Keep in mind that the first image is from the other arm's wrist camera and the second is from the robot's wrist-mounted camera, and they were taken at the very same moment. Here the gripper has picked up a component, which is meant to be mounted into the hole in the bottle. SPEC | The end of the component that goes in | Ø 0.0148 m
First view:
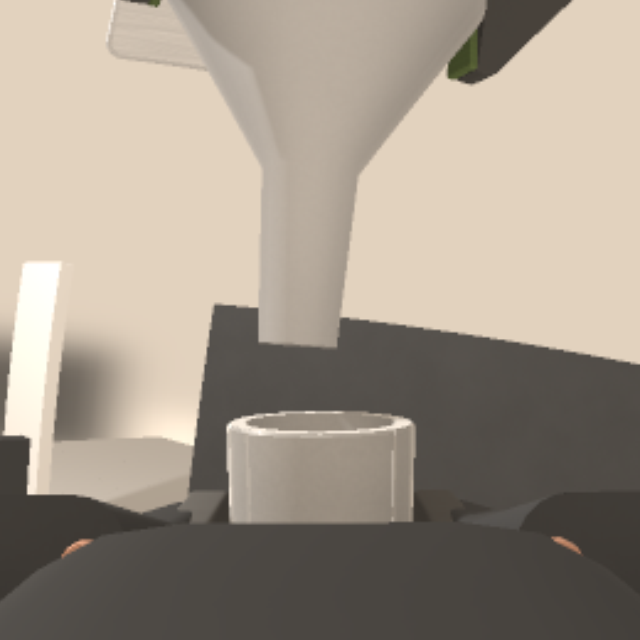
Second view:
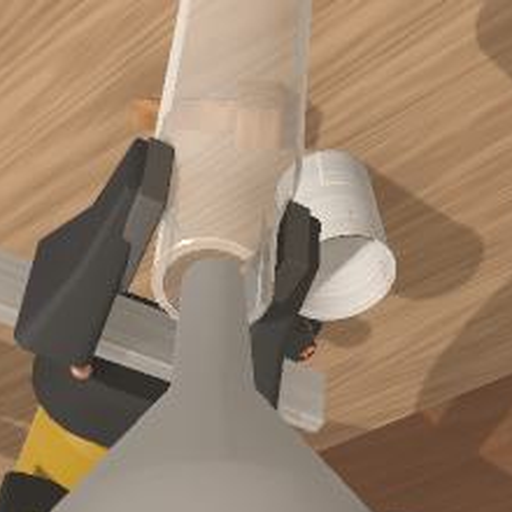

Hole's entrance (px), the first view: [320, 421]
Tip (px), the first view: [297, 345]
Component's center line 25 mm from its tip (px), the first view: [309, 185]
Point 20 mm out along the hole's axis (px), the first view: [319, 273]
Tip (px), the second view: [213, 283]
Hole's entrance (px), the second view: [212, 289]
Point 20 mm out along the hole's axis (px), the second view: [203, 363]
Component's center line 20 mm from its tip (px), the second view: [212, 364]
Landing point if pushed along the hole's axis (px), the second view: [217, 245]
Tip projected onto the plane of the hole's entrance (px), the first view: [297, 412]
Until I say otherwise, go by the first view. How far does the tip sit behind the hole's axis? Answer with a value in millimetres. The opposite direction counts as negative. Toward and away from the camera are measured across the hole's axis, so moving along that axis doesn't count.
11
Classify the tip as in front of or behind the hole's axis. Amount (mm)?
11 mm behind
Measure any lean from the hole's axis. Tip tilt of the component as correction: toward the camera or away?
As correction, the tip should be tilted 2° away from the camera.
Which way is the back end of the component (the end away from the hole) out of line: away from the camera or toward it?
Away from the camera
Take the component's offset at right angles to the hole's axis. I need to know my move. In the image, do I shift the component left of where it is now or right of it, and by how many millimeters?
Right of it, 3 mm
